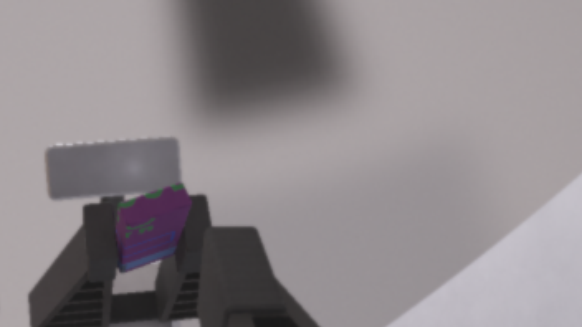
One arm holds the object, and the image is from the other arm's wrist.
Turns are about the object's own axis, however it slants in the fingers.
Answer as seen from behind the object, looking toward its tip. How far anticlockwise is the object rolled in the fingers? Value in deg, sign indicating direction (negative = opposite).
-14.6

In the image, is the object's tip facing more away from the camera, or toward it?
Toward

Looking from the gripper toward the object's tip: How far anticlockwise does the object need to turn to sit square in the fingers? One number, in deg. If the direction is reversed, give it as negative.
14.6

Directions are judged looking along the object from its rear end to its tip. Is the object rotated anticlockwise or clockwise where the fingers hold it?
Clockwise

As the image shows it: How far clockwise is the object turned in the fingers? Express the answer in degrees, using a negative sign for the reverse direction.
-14.6
